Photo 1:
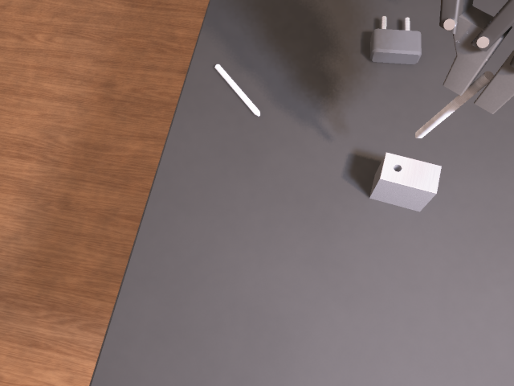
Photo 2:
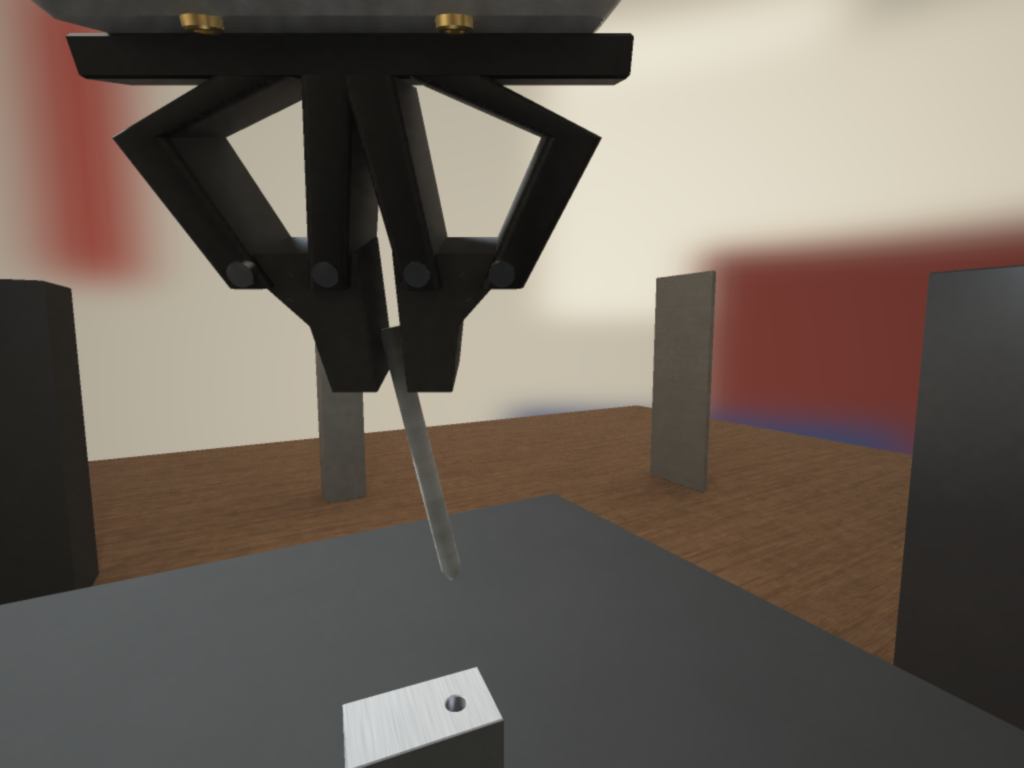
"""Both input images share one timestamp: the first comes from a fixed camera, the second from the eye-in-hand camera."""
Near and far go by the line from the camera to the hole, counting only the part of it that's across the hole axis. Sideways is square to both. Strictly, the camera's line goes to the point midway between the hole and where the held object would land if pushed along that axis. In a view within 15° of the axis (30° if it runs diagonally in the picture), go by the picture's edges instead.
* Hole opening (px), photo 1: [397, 167]
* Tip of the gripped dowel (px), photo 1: [416, 136]
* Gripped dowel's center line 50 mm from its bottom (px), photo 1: [473, 88]
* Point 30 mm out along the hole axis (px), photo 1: [411, 145]
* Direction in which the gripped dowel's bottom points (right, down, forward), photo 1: [-0.16, 0.31, 0.94]
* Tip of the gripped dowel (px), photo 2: [453, 577]
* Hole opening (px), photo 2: [456, 703]
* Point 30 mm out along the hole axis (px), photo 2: [454, 590]
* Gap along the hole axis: 34.9 mm
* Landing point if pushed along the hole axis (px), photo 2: [455, 713]
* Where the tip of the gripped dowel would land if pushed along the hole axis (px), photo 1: [400, 164]
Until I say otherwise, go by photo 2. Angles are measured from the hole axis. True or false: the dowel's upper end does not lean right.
true
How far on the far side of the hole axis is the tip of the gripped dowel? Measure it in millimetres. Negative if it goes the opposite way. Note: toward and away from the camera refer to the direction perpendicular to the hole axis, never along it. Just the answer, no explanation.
-3.2
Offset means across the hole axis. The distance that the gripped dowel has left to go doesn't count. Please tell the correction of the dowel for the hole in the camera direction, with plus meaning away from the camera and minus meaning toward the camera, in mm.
+3.2 mm
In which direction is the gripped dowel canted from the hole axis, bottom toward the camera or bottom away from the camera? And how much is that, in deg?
Away, 3 deg
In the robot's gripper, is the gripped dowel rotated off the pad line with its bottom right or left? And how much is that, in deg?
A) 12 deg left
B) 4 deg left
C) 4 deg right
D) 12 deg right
D
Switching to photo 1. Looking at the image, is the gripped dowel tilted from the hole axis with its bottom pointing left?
Yes
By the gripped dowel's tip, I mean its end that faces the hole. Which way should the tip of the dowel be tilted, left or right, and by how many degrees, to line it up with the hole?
Right, 12 degrees
